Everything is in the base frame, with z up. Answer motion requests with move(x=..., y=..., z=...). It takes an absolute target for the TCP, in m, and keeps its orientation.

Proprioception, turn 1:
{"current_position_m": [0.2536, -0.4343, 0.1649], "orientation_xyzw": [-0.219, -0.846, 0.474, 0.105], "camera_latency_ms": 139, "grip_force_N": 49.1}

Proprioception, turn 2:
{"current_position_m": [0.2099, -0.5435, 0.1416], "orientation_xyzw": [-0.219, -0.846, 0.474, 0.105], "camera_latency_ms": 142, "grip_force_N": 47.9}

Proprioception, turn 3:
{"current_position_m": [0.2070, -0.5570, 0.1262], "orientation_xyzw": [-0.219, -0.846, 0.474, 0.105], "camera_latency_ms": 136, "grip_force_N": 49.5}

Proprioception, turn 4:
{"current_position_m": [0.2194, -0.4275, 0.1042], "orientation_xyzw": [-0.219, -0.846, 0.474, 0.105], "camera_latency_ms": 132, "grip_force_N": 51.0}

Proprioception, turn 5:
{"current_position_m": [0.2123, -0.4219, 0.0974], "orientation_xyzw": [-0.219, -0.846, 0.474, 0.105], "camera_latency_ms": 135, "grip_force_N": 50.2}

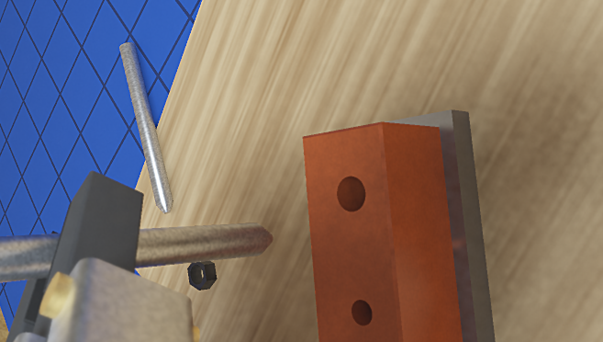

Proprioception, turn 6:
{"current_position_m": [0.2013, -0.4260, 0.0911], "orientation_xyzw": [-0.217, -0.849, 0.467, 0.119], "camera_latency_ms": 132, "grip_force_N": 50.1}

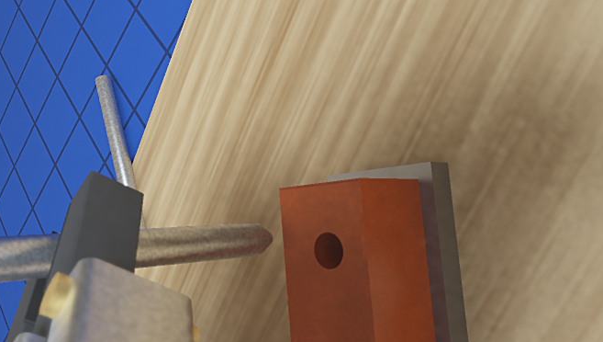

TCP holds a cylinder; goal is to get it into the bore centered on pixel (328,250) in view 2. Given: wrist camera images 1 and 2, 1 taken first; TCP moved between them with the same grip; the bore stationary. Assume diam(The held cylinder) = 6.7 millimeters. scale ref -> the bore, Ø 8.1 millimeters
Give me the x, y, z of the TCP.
[0.2013, -0.4260, 0.0911]
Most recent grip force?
50.1 N
